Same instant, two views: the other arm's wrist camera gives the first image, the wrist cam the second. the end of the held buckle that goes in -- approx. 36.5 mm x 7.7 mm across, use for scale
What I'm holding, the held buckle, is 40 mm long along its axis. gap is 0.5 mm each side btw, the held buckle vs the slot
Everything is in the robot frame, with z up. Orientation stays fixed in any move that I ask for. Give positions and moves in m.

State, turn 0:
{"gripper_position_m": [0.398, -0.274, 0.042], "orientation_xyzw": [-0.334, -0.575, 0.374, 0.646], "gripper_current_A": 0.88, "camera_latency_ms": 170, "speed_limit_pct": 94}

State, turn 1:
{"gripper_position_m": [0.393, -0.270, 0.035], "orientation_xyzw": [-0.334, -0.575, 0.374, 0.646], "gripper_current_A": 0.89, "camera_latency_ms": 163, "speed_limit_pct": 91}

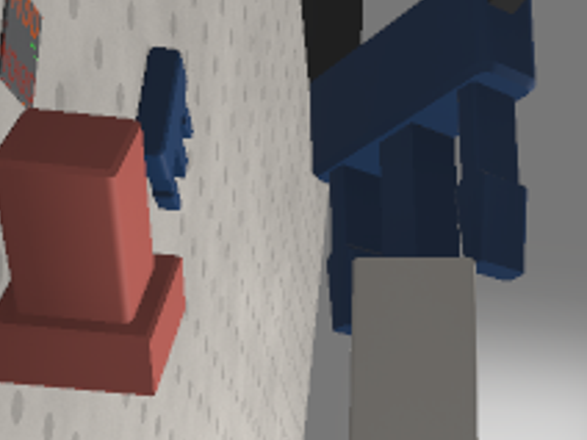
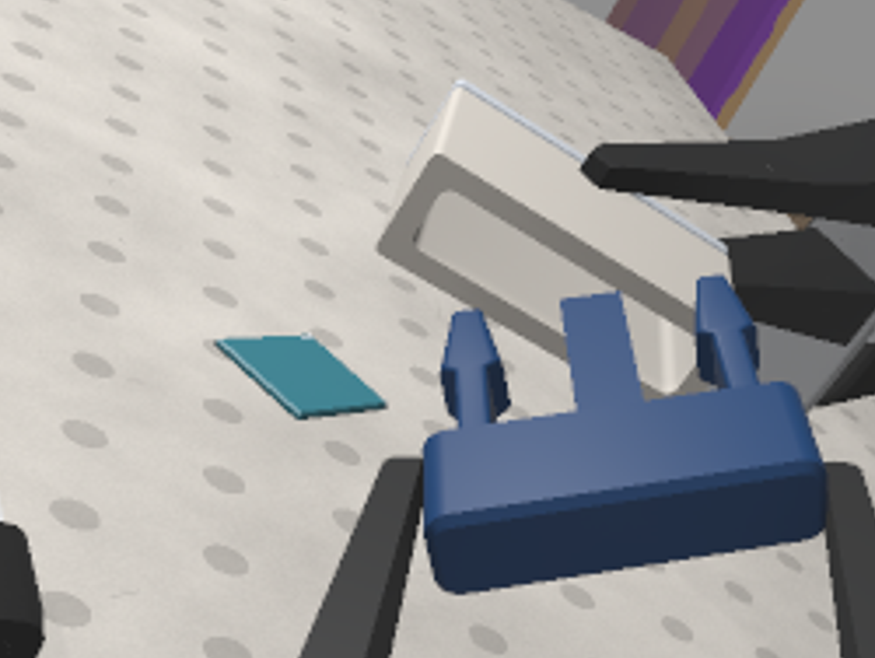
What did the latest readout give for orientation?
[-0.334, -0.575, 0.374, 0.646]

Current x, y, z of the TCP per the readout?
[0.393, -0.270, 0.035]

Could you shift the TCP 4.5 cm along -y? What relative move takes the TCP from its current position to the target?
[0.000, -0.045, 0.000]
